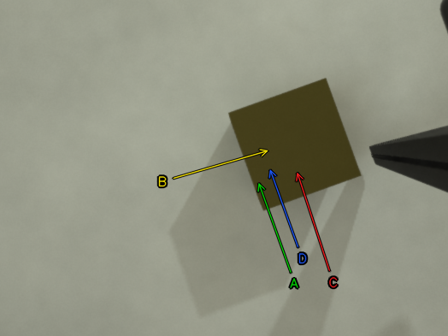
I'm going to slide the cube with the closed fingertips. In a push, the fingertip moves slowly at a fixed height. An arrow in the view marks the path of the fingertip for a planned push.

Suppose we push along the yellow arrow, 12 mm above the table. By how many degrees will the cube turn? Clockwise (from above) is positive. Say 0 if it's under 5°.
0

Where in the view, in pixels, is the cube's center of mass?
(288, 145)

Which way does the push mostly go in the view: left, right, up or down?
right

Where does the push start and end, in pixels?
From (173, 178) to (267, 150)
